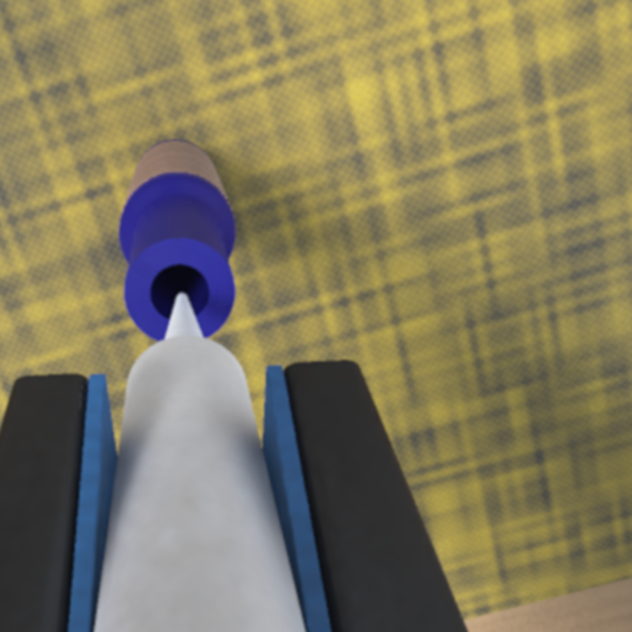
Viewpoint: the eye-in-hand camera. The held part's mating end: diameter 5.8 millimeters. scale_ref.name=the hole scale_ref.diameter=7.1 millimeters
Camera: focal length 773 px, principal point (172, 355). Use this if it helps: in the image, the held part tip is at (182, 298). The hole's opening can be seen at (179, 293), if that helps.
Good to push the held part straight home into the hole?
Yes. It's lined up and straight, so push it straight in.
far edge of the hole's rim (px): (180, 321)
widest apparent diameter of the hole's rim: 60 px
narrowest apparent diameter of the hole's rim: 57 px
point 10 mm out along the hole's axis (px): (180, 319)
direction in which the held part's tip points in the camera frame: [0.00, -0.36, 0.93]
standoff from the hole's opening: 2.0 mm
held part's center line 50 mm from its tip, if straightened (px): (194, 554)
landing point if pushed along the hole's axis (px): (181, 293)
